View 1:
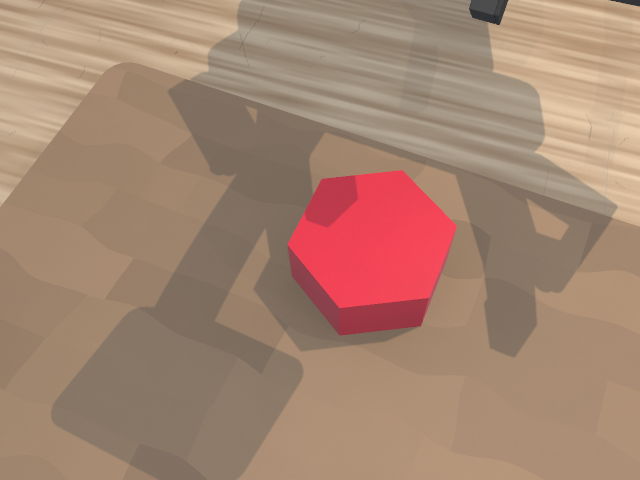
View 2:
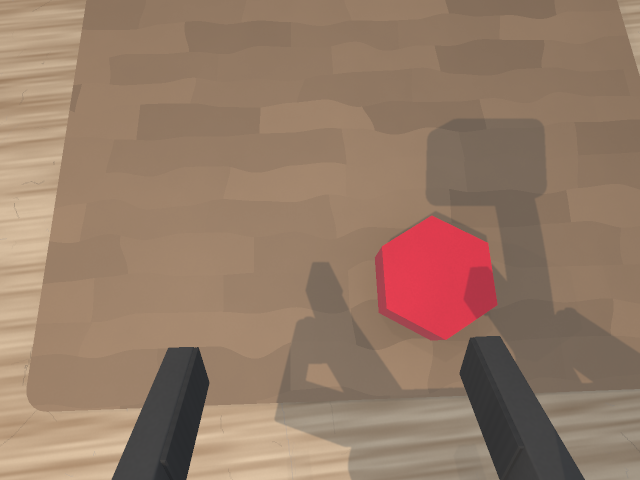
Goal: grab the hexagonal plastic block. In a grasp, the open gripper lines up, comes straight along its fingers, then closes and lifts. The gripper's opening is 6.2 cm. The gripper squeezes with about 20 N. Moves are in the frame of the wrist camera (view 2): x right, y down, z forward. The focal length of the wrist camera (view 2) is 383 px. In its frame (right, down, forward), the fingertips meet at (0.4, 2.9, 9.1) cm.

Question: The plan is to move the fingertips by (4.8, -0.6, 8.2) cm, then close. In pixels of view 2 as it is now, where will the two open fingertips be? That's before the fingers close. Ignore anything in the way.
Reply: (365, 291) and (501, 287)

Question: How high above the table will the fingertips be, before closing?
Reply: 1.3 cm

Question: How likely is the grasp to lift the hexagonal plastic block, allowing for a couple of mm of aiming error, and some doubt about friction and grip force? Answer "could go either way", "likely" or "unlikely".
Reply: likely

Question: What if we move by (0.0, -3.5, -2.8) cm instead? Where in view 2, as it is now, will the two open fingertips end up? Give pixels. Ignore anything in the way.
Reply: (154, 206) and (526, 194)

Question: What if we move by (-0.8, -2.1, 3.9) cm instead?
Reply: (216, 265) and (398, 259)

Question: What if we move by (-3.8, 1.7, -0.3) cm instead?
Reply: (38, 442) and (307, 432)

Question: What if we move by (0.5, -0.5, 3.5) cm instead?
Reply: (251, 315) and (438, 309)

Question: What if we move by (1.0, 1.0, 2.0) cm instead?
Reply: (261, 378) and (474, 371)
